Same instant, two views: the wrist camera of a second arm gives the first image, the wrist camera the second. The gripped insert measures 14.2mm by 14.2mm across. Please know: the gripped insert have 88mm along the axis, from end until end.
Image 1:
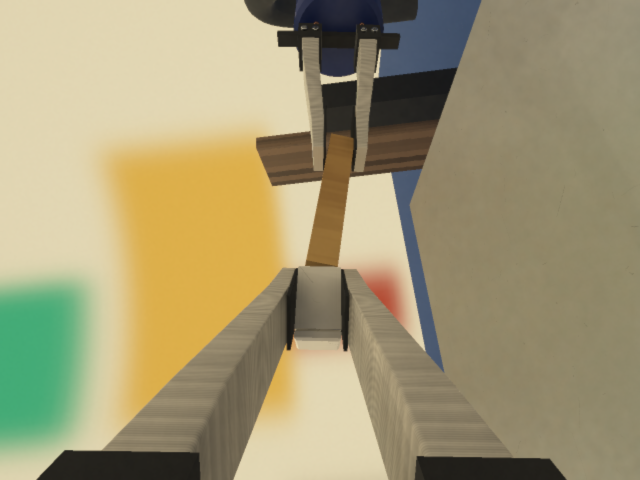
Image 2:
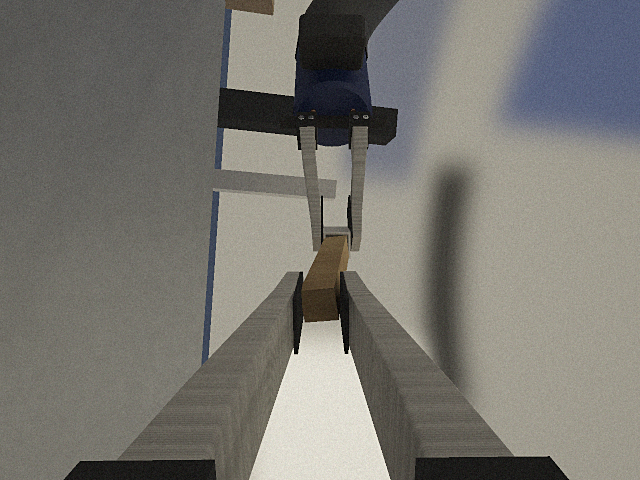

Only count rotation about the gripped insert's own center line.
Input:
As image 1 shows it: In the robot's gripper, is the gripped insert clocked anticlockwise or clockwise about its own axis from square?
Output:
clockwise
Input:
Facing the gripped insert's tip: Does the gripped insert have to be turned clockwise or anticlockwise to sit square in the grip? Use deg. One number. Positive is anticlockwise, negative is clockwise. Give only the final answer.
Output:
+8
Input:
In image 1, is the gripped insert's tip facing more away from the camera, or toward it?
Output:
toward
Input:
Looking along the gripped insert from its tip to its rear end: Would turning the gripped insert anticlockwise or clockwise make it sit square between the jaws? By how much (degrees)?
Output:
anticlockwise, 8 degrees
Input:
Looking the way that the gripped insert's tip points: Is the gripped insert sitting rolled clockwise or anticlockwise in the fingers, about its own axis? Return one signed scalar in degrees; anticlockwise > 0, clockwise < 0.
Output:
+8
